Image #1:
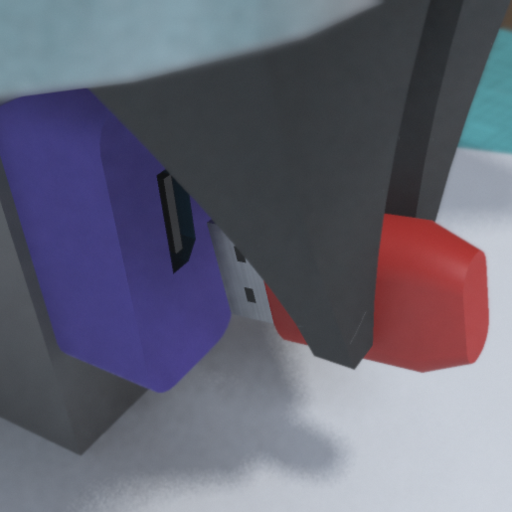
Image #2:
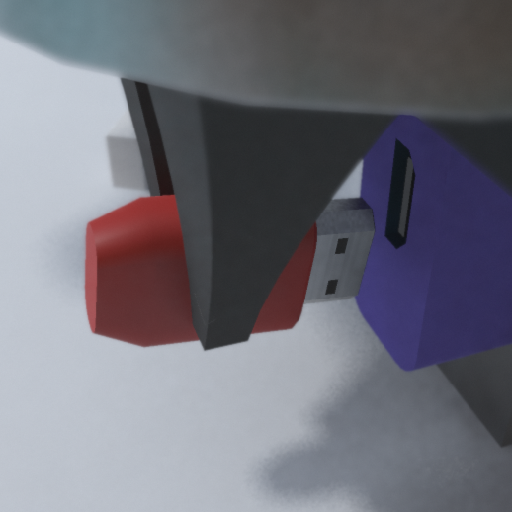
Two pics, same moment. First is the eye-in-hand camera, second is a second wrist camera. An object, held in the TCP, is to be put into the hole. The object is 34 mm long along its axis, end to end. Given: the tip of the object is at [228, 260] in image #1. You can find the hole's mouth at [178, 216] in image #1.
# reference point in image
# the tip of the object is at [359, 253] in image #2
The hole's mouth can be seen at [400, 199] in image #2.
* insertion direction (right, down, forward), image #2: [0.96, -0.21, 0.21]
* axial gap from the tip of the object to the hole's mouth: 6 mm
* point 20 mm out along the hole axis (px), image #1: [315, 260]
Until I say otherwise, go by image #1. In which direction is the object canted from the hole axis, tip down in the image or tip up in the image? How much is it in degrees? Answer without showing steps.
6 degrees down
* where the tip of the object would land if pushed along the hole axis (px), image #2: [401, 243]
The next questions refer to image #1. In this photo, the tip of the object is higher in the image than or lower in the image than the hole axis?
lower
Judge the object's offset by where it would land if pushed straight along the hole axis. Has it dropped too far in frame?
Yes
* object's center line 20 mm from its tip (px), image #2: [209, 267]
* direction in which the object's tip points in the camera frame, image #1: [-0.88, -0.16, 0.44]
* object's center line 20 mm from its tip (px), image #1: [363, 286]
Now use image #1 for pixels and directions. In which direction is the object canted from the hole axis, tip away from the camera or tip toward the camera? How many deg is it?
6 degrees away
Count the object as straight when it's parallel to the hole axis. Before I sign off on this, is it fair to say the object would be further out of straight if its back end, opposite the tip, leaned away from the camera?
No
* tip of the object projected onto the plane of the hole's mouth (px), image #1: [191, 248]
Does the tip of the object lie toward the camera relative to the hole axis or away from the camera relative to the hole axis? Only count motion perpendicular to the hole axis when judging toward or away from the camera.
away
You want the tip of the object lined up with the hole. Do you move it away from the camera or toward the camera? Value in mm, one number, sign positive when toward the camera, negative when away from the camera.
5
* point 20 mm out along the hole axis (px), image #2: [249, 232]
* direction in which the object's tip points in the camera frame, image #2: [0.95, -0.08, 0.29]
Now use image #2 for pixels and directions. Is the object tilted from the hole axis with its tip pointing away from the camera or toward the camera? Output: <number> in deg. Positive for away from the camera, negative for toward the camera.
5
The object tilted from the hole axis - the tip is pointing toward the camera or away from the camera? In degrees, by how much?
5 degrees away
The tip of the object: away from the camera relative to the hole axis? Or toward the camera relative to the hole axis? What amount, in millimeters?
2 mm away
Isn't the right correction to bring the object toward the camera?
Yes
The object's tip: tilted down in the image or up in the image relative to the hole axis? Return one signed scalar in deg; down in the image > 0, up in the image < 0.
7
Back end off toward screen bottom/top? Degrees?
Toward screen top, 7°
